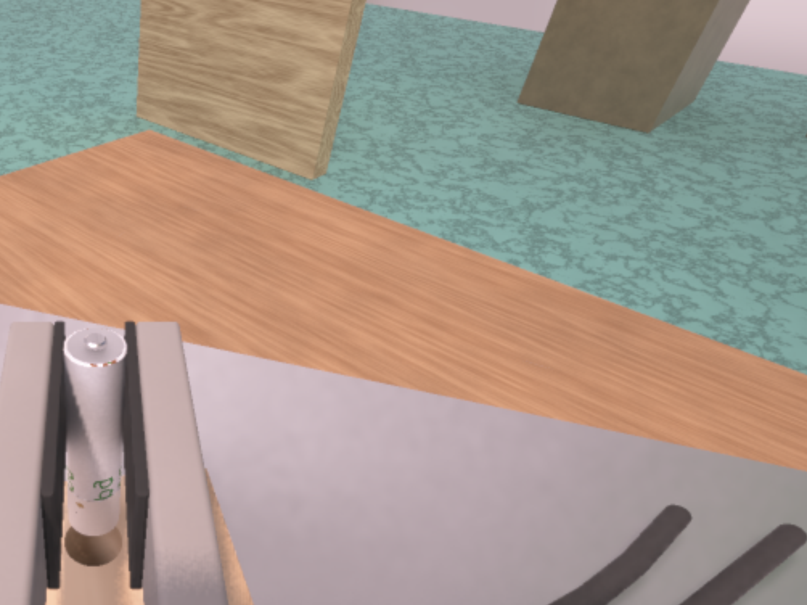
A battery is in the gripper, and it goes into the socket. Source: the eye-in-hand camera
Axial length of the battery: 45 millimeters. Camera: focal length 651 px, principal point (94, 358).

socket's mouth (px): (93, 541)
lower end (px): (93, 515)
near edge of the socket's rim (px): (93, 566)
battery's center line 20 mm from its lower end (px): (94, 447)
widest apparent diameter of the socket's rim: 58 px
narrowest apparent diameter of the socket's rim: 49 px
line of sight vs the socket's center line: 36°
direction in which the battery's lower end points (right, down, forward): [-0.01, 0.78, 0.62]
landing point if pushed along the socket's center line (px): (93, 538)
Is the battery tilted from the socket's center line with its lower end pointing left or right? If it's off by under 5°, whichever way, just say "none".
none
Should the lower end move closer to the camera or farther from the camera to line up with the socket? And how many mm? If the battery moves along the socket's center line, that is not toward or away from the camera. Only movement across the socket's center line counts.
0.7 mm closer
